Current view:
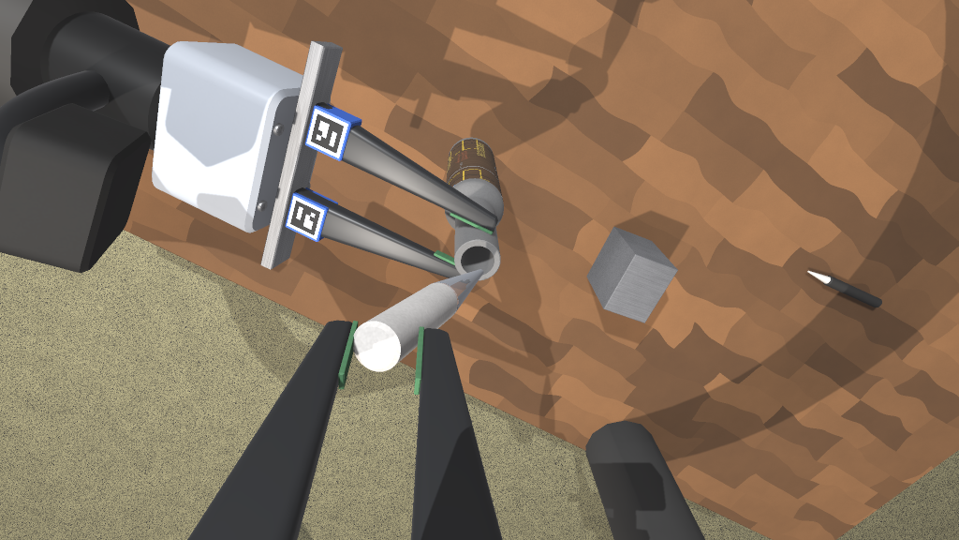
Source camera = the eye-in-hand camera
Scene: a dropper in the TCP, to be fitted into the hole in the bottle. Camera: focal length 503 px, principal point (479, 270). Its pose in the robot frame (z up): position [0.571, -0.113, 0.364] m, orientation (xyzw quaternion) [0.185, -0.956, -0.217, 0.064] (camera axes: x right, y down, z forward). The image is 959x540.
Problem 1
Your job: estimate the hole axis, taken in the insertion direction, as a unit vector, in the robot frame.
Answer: [0.01, -0.04, -1.00]
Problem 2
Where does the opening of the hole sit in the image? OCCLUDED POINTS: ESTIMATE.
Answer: (477, 261)
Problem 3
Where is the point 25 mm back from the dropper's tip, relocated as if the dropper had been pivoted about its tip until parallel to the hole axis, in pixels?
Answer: (483, 306)
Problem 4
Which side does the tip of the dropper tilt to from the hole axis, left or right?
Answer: right
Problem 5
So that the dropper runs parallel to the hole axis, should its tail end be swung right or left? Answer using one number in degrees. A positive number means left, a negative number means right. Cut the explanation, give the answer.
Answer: -16.0
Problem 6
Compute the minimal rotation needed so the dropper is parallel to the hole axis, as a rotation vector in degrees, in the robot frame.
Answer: [-9, -23, 1]
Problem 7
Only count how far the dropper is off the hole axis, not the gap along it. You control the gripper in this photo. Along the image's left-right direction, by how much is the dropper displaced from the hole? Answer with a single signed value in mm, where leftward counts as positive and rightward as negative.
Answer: -0.9 mm
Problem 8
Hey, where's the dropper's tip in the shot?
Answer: (480, 272)
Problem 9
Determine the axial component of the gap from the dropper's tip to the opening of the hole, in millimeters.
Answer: 7.1
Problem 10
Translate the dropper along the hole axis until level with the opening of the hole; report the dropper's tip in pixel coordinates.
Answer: (480, 263)
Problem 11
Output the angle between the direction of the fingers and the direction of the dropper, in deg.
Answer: 25.7
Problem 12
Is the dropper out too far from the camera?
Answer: Yes
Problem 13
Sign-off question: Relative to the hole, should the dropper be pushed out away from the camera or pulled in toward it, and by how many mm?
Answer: In toward the camera, 1.3 mm
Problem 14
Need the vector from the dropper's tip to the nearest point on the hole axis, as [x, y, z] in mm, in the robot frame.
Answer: [1.4, -0.7, 0.0]
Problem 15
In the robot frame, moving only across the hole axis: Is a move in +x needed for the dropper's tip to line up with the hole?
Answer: yes
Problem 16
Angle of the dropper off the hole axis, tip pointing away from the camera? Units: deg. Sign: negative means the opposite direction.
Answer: +18.9
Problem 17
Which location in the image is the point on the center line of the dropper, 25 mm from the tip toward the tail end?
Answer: (462, 285)
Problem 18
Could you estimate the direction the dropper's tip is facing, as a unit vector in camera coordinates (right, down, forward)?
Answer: [0.26, -0.18, 0.95]
